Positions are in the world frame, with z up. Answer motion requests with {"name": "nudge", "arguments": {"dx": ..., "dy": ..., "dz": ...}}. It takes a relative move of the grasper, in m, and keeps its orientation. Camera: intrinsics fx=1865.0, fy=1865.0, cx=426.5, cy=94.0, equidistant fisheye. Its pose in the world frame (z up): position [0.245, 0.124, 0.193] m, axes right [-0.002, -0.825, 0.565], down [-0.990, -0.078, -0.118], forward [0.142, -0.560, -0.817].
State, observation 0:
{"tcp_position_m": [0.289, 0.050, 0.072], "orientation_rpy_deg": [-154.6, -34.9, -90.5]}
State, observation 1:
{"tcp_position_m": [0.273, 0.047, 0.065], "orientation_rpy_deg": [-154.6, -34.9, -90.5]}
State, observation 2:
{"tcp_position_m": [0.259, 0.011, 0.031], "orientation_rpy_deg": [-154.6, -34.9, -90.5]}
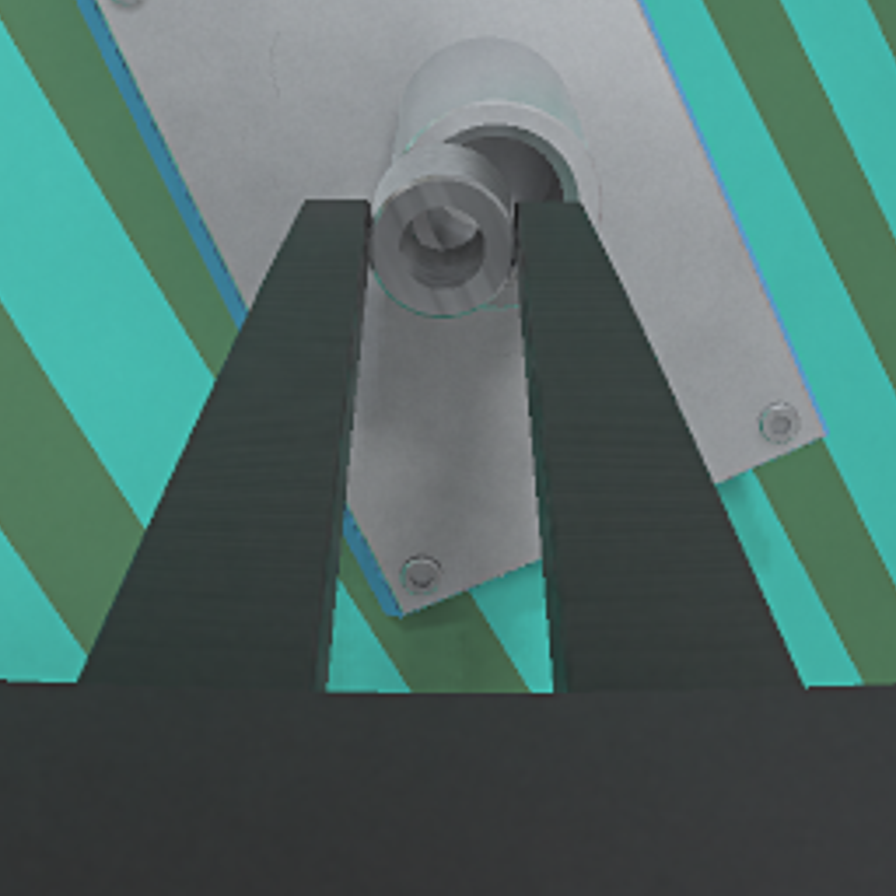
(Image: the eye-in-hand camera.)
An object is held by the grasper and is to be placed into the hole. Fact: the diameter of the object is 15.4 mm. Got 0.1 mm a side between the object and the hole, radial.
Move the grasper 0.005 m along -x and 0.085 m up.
{"name": "nudge", "arguments": {"dx": -0.005, "dy": 0.000, "dz": 0.085}}
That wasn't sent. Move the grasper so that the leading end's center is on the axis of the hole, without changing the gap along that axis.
{"name": "nudge", "arguments": {"dx": 0.000, "dy": -0.005, "dz": 0.003}}
